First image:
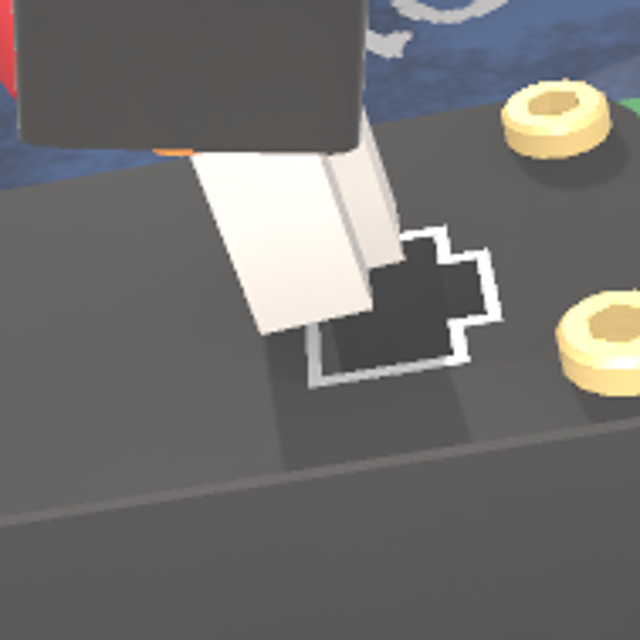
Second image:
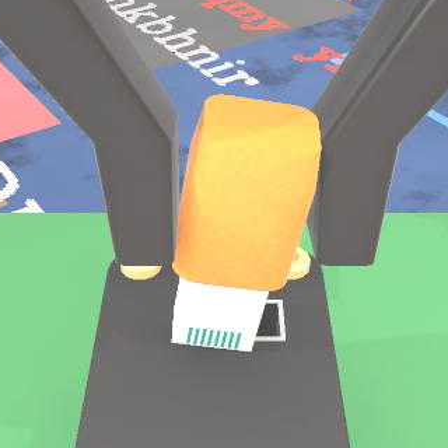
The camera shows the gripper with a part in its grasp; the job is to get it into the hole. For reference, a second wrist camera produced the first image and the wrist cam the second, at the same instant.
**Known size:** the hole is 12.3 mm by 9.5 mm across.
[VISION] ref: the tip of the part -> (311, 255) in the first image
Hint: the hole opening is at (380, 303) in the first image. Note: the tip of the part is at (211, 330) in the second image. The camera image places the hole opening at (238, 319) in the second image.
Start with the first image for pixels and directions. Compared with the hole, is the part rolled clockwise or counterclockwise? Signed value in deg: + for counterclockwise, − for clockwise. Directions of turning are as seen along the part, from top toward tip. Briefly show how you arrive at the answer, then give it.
Across its tip, its midline runs from (240, 272) to (382, 238)
Matched to the hole, that would run from (240, 272) to (382, 238)
So it's rolled about 0°
Answer: 0
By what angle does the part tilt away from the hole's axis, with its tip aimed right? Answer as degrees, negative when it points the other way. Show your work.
Tip at (311, 255)
10 mm back along its center line: (264, 129)
If it were straight, that would be at (277, 109)
The difference has a component of 16.0 px left
At about 17.39 px/mm, that's 16.0 / 17.39 = 0.9 mm
Its top leans asin(0.9 / 10) = 5° that way, so its tip points right
Answer: 5
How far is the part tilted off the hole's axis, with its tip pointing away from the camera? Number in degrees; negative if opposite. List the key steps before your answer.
If it were straight, the part would be seen about 58° from end-on
It's seen about 49° from end-on
Its top leans 58 - 49 = 9° closer to the camera, so its tip points farther from the camera
Answer: 9
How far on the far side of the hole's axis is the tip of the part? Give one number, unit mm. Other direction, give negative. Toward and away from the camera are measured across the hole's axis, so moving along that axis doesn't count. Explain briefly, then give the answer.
The first image: tip at (311, 255), hole at (380, 303)
The second image: tip at (211, 330), hole at (238, 319)
Let g be the gap along the axis, d the offset away from the first image's camera, and s the offset to the right in the first image
s ≈ -3.4 mm
In the first image it looks 3.5 mm out along the axis: 0.83 g + 0.55 d + 0.01 s = 3.5
In the second image it looks -4.0 mm across the axis (right is positive): -0.99 d - 0.11 s = -4.0
Solving: g = 1.3 mm, d = 4.4 mm
Answer: 4.4
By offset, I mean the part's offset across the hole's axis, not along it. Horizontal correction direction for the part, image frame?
right
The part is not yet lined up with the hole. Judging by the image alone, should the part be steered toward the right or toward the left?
Toward the right
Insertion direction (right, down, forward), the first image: [0.23, 0.91, 0.34]
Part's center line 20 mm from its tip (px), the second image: (235, 231)
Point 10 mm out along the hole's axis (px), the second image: (239, 269)
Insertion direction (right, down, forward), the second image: [0.00, 0.83, 0.56]
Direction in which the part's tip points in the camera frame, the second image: [-0.17, 0.77, 0.62]
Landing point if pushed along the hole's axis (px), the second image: (211, 337)
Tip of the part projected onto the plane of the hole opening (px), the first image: (315, 274)
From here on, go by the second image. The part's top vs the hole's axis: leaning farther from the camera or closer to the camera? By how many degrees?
5 deg closer
